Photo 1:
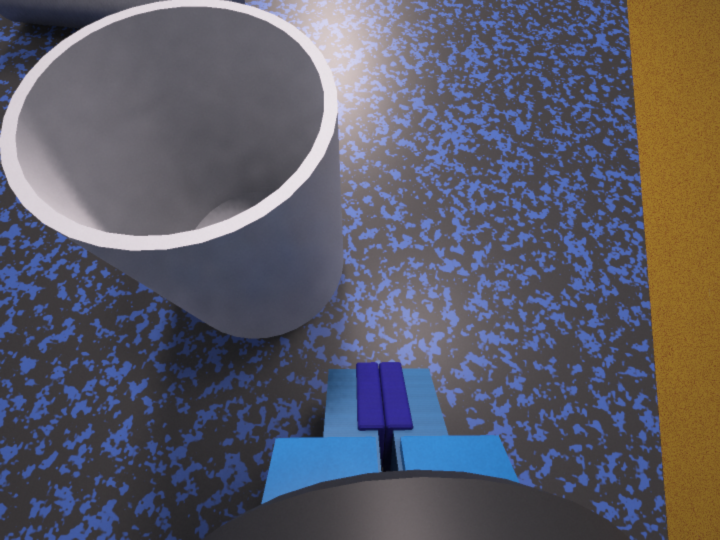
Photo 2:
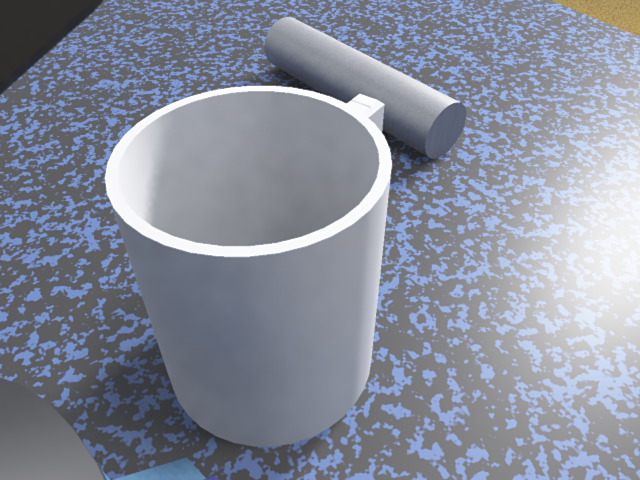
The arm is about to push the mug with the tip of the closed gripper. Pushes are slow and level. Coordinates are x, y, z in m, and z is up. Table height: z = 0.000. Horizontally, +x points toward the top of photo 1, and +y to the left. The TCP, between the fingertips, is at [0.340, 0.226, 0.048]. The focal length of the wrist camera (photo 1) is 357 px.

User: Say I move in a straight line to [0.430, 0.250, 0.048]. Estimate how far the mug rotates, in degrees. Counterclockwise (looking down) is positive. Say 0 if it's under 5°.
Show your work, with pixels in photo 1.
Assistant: The push goes from [377, 384] to [317, 161].
In photo 1, it goes mostly up.
The center of mass is at [239, 203]. Projected to the push's height, it's at [235, 197].
The push's line passes right of the center of mass.
Pushing up, right of the center of mass, turns it counterclockwise.
Answer: 37

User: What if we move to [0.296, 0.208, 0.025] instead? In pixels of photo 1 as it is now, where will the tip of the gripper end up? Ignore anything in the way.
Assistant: [425, 521]
